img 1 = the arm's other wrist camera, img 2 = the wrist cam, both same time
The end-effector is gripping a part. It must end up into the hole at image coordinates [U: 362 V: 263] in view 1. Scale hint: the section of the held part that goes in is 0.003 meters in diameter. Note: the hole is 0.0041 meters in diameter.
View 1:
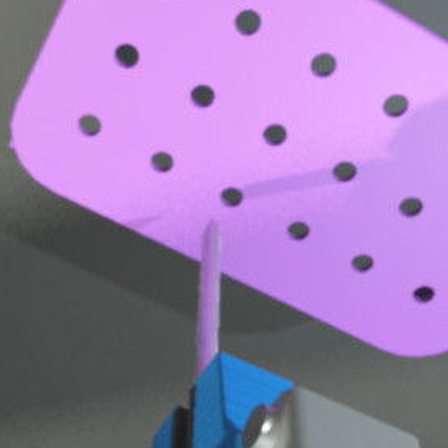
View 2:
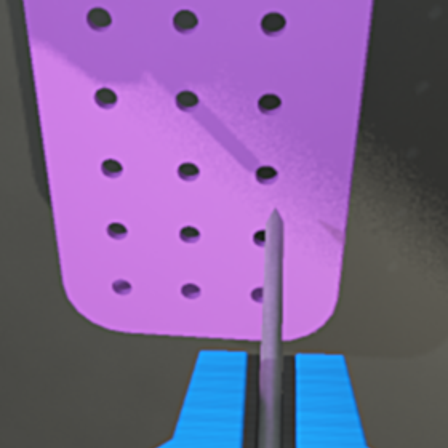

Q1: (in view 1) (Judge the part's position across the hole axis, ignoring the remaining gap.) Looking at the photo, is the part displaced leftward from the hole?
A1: Yes

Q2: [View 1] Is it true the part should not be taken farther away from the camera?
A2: No

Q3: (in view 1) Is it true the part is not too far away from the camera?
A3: Yes

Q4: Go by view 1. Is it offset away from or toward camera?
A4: Toward
